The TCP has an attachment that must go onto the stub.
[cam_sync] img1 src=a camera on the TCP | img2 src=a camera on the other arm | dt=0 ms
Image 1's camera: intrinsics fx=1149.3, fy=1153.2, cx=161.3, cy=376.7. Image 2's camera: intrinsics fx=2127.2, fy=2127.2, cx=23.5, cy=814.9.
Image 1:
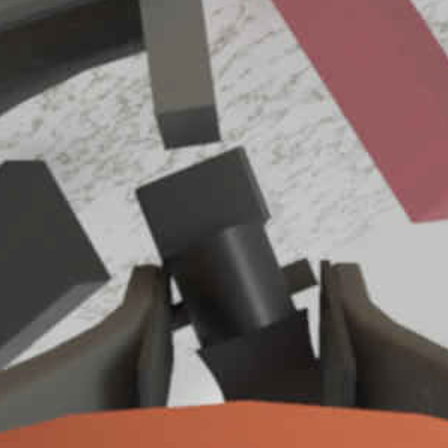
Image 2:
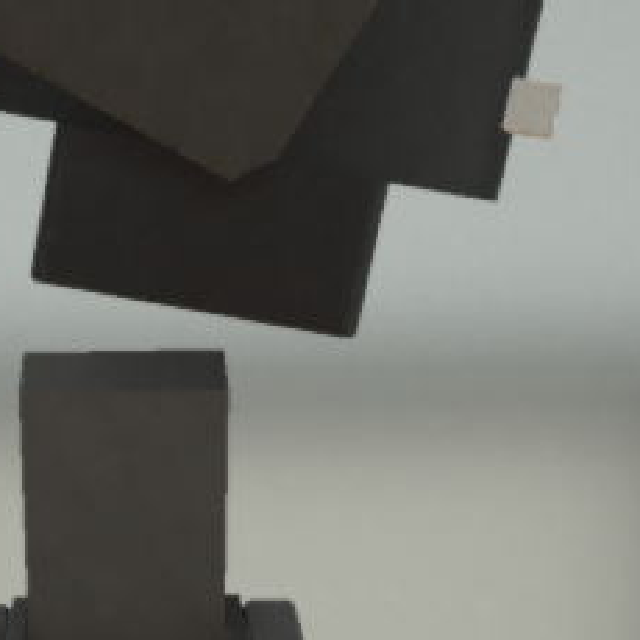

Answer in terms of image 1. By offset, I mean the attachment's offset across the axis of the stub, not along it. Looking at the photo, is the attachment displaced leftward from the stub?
Yes
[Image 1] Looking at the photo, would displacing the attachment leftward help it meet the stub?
No
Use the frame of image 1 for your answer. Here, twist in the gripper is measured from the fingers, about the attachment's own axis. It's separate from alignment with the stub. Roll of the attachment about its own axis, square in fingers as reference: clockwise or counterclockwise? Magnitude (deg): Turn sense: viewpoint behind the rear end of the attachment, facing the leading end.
clockwise, 3 degrees
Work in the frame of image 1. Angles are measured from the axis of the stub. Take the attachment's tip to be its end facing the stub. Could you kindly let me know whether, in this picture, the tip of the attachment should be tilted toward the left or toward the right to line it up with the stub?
The tip should be tilted toward the right.
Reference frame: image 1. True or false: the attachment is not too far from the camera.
False
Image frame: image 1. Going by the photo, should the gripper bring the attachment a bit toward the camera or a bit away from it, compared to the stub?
A bit toward the camera, 4.7 mm.
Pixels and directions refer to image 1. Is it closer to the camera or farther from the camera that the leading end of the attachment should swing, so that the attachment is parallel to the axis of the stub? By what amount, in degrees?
farther, 11 degrees
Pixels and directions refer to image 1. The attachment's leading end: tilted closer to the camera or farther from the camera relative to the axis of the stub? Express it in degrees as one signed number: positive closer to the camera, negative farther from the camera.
+11
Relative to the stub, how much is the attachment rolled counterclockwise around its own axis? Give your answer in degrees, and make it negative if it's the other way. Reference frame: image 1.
-2
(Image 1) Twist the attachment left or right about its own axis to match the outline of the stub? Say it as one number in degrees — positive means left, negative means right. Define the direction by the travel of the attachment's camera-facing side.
+2
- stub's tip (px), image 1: (189, 128)
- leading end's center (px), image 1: (187, 177)
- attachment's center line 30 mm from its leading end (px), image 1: (265, 373)
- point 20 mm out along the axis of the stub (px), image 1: (207, 268)
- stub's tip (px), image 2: (123, 370)
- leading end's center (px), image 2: (189, 301)
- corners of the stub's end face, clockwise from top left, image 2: (23, 352), (224, 348), (229, 389), (19, 393)
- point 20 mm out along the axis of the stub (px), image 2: (120, 84)
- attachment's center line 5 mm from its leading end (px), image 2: (203, 229)
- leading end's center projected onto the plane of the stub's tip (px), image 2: (189, 375)
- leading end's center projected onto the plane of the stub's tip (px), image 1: (183, 141)
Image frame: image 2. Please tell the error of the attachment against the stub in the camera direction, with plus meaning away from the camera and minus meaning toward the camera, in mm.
-1.1 mm
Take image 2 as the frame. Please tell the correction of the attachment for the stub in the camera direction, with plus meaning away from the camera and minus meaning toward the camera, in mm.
+1.1 mm
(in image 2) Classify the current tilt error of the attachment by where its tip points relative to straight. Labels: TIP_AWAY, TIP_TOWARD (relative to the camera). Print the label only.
TIP_TOWARD
